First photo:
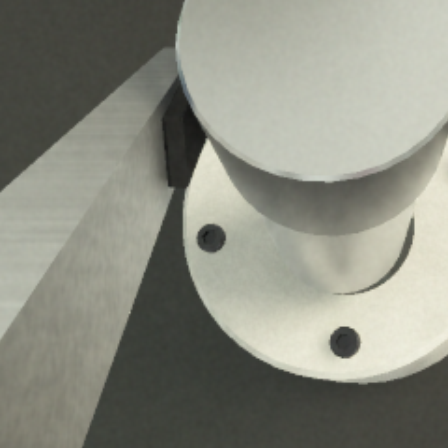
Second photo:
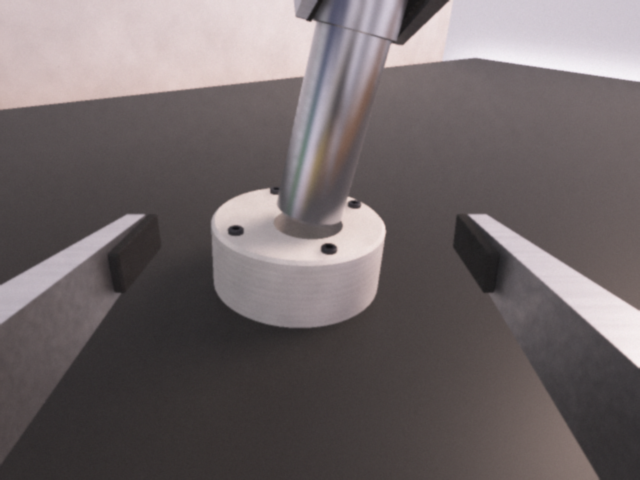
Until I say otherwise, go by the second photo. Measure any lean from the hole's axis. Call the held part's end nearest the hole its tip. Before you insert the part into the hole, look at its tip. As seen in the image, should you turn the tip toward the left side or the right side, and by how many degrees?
The right side, 9.8 degrees
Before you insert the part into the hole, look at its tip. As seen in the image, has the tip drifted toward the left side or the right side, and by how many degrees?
The left side, 9.8 degrees
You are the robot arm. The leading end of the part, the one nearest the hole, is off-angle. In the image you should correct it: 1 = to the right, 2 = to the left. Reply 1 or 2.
1
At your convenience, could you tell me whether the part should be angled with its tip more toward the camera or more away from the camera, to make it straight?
Away
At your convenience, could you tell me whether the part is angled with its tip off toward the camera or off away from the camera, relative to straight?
Toward
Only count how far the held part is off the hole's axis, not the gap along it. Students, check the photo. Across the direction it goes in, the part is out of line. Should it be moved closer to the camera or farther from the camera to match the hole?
Farther
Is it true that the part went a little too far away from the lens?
No
